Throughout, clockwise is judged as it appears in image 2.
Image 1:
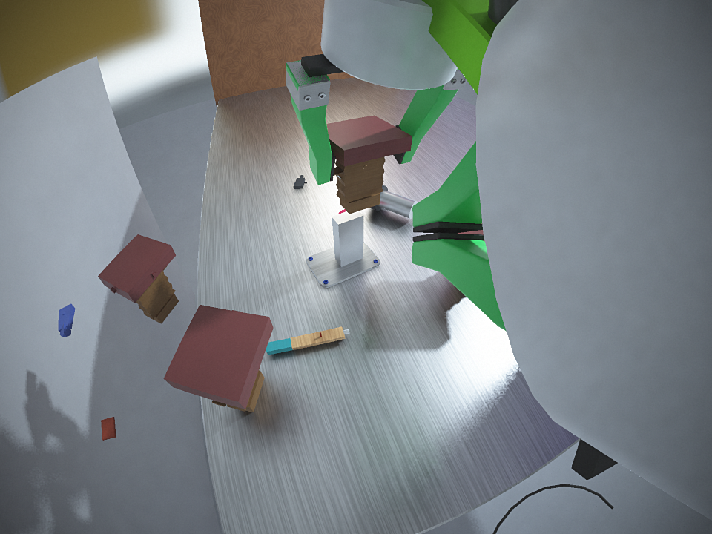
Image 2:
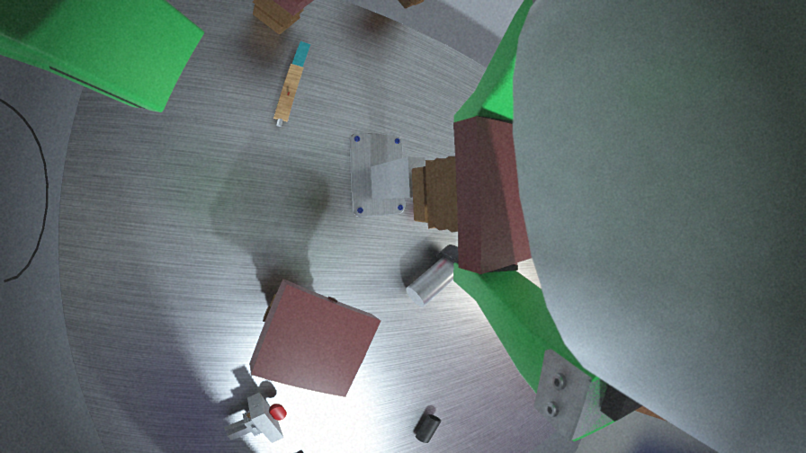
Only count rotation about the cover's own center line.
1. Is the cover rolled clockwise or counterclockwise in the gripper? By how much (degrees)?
5° counterclockwise
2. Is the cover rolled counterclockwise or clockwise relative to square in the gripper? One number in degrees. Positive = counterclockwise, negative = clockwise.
5
